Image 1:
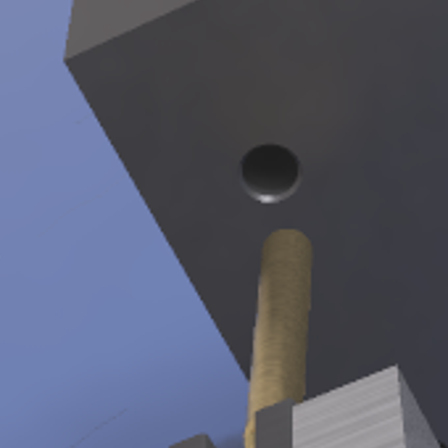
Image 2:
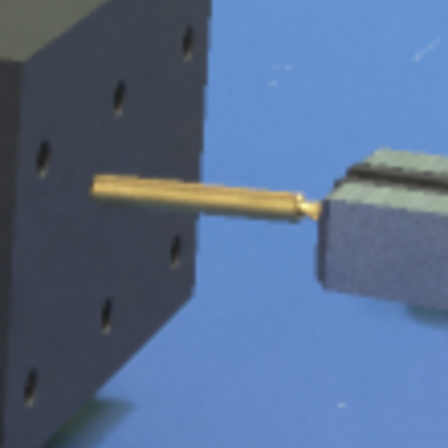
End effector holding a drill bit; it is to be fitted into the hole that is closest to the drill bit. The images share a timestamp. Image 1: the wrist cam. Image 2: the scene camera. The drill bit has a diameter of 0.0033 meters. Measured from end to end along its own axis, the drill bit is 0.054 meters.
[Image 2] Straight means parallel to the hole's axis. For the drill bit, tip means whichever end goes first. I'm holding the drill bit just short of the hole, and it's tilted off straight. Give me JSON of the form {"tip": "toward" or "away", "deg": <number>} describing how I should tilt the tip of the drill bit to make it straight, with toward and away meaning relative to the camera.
{"tip": "toward", "deg": 2}
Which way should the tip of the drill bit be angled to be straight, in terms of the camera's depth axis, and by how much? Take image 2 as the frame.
Toward the camera, 2°
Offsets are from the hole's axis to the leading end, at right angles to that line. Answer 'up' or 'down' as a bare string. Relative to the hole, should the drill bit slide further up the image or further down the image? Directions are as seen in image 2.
up
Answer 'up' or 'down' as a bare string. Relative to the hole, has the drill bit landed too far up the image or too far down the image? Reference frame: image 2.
down
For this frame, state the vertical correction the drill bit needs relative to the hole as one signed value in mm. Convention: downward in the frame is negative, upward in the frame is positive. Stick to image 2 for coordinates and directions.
+2.6 mm
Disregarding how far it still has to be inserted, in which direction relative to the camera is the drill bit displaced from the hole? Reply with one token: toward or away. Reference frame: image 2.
away
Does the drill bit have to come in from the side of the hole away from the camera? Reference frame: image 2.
Yes
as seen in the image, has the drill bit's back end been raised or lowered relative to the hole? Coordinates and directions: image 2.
it's been raised.
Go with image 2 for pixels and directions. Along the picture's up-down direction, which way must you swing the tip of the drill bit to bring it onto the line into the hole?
Upward
